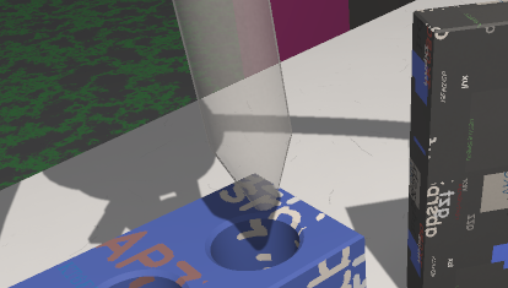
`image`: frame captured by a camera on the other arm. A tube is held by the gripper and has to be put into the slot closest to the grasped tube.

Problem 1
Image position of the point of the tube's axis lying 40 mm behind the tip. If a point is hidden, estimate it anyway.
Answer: (225, 18)
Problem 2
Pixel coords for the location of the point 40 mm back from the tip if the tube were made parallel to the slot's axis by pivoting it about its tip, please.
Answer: (236, 23)
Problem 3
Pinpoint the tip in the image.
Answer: (265, 205)
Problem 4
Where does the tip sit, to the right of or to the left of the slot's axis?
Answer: right
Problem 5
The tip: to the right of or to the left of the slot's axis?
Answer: right
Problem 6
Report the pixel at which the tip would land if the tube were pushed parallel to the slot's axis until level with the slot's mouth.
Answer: (268, 231)
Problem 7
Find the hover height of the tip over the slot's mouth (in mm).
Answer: 7.2 mm
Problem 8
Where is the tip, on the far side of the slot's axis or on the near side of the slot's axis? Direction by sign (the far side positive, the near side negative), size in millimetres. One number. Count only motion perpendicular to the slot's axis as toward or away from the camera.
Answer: 2.5
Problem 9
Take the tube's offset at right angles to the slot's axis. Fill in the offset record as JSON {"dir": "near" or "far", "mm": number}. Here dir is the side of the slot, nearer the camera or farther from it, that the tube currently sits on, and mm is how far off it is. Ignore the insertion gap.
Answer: {"dir": "far", "mm": 2.5}
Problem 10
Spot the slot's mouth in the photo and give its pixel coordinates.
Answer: (254, 240)
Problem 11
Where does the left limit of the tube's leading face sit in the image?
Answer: (255, 207)
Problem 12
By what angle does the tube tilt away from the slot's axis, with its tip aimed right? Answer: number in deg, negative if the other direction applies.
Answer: 3
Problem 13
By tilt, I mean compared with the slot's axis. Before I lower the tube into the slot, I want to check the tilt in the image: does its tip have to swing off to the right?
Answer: No
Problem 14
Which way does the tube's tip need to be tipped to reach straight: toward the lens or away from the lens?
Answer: Away from the lens, by 7°.
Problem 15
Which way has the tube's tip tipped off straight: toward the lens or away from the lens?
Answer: Toward the lens, by 7°.
